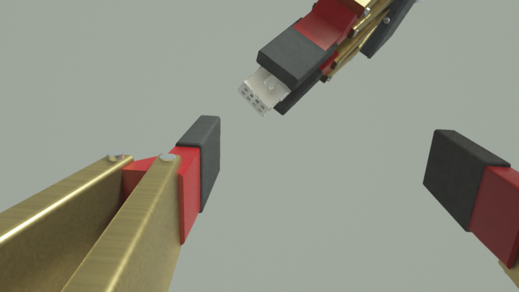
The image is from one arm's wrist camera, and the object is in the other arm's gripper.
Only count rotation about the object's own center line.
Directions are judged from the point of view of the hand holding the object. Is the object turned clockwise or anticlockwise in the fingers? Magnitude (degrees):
Anticlockwise, 14°

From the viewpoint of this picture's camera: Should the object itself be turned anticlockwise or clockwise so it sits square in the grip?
Anticlockwise

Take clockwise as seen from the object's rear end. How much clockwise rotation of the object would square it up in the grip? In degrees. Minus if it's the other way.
14
